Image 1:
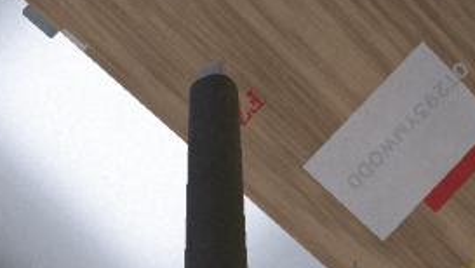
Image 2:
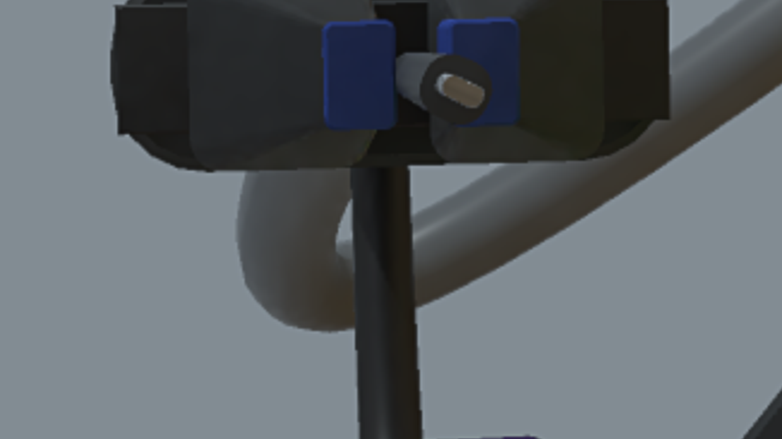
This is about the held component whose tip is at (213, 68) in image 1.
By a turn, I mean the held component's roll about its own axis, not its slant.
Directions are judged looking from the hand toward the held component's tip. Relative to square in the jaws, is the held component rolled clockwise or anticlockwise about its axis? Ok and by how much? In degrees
Anticlockwise, 26.0°
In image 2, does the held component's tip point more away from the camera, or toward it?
Toward
